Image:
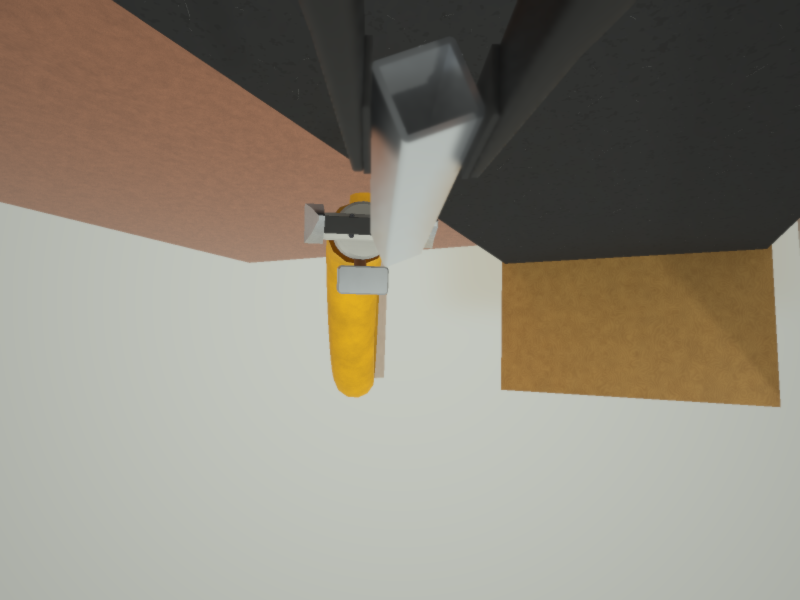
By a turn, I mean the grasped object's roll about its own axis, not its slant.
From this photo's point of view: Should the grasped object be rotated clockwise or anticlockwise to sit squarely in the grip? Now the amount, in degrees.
clockwise, 23°
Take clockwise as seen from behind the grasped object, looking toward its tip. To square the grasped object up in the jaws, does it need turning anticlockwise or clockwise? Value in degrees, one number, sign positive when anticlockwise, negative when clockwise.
-23
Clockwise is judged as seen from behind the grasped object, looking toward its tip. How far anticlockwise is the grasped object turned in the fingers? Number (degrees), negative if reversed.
23
